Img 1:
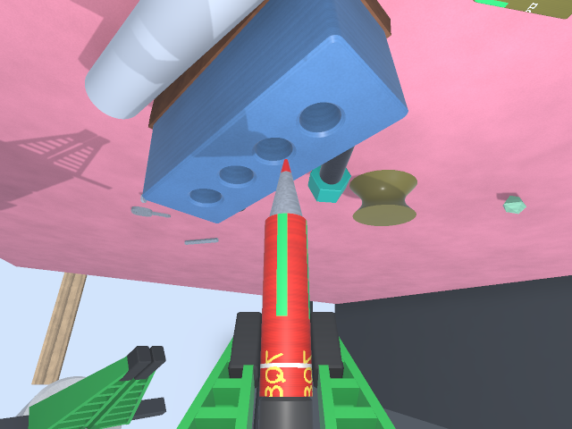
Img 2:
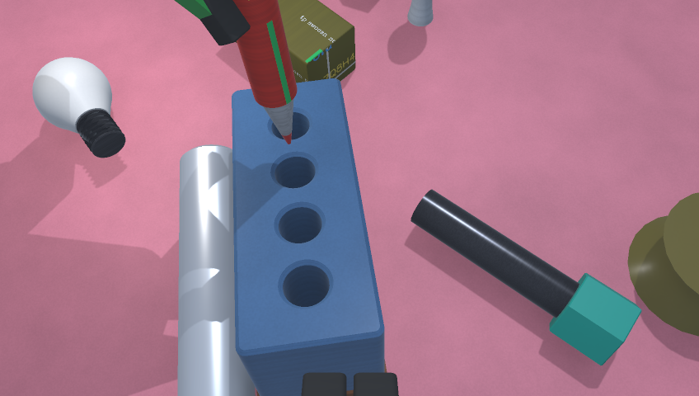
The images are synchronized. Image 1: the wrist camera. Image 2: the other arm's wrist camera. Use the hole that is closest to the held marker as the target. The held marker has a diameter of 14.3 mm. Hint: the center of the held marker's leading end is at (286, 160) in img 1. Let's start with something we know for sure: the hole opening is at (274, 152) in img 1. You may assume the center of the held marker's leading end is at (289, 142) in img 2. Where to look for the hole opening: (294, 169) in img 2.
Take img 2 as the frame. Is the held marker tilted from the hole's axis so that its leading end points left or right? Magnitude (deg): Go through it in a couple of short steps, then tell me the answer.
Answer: Leading end at (289, 142)
50 mm back along its center line: (259, 33)
If it were straight, that would be at (266, 28)
The difference has a component of 7.5 px left
At about 3.43 px/mm, that's 7.5 / 3.43 = 2.2 mm
Its rear end leans asin(2.2 / 50) = 3° that way, so its leading end points right
Final answer: 3° right
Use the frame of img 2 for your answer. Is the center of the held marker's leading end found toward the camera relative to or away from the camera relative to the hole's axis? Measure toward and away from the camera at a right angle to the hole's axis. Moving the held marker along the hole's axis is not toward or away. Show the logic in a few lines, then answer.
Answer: Img 2: leading end at (289, 142), hole at (294, 169)
Img 1: leading end at (286, 160), hole at (274, 152)
Let g be the gap along the axis, d the offset away from img 2's camera, and s the offset to the right in img 2
s ≈ -0.1 mm
In img 2 it looks 9.9 mm out along the axis: 0.65 g + 0.76 d = 9.9
In img 1 it looks 3.1 mm out along the axis: 0.79 g - 0.46 d + 0.41 s = 3.1
Solving: g = 7.7 mm, d = 6.4 mm
Final answer: Away
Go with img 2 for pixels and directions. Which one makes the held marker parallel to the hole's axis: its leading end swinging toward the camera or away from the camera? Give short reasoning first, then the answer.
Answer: Leading end at (289, 142)
50 mm back along its center line: (259, 33)
If it were straight, that would be at (266, 28)
The difference has a component of 4.2 px toward the camera
At about 2.13 px/mm, that's 4.2 / 2.13 = 2.0 mm
Its rear end leans asin(2.0 / 50) = 2° that way, so its leading end points away from the camera
Final answer: Toward
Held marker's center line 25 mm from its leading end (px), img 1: (286, 219)
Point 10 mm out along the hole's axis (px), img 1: (275, 173)
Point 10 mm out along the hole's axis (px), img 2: (291, 151)
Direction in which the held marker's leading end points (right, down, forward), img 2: [0.08, 0.55, 0.83]
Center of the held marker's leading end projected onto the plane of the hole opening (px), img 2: (291, 156)
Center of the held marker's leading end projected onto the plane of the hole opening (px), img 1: (284, 143)
